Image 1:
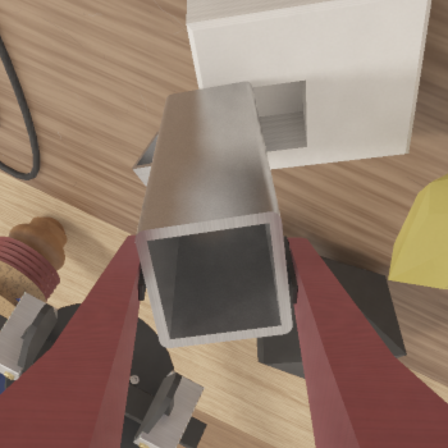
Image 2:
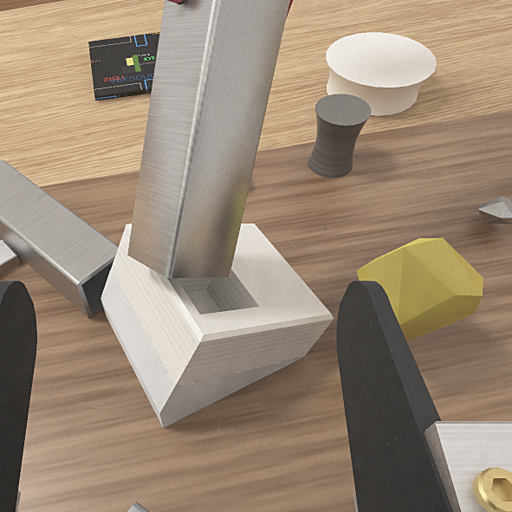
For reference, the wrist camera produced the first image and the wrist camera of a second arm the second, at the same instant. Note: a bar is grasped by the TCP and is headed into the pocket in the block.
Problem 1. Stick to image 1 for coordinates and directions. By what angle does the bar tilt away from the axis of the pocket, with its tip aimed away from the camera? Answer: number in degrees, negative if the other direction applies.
25
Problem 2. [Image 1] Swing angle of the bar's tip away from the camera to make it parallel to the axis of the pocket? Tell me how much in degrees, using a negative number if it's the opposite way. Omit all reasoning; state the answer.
-25
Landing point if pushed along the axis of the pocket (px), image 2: (172, 278)
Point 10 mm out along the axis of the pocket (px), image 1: (265, 140)
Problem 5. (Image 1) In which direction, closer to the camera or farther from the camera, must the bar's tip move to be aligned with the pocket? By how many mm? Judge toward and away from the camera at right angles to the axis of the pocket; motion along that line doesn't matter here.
3.2 mm farther
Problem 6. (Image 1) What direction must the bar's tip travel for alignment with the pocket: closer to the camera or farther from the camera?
Farther
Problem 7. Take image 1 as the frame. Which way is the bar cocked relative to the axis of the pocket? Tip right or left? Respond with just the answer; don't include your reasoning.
Left
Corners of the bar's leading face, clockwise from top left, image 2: (125, 253), (186, 255), (232, 277), (167, 278)
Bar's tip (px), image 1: (214, 130)
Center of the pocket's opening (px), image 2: (212, 283)
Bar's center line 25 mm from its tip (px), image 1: (214, 154)
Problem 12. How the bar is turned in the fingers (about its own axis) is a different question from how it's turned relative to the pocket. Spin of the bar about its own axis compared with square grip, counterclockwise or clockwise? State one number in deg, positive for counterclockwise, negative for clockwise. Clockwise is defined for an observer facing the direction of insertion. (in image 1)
10
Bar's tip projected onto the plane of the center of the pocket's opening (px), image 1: (214, 117)
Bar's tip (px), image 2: (178, 265)
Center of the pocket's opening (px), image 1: (263, 120)
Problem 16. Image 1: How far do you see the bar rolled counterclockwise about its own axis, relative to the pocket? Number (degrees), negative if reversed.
0
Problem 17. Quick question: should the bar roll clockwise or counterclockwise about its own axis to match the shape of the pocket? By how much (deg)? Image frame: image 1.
0°
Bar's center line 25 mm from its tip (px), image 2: (189, 200)
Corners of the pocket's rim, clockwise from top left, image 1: (216, 92), (305, 80), (307, 147), (227, 156)
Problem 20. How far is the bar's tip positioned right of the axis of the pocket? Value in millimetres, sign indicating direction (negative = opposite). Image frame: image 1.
-17.7
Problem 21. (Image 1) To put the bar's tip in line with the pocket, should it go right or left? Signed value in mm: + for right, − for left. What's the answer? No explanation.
17.7
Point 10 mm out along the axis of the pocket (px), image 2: (222, 265)
